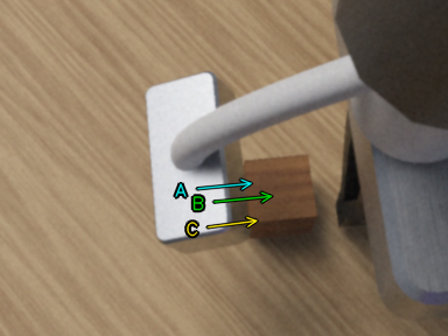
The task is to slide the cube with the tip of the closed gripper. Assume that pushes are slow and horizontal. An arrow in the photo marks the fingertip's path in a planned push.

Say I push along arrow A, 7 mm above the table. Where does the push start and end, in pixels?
From [197, 188] to [250, 183]

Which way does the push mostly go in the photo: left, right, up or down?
right

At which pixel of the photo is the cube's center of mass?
[278, 197]

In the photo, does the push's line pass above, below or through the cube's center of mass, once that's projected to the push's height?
Above it

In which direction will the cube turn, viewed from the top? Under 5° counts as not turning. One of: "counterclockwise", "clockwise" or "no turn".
clockwise
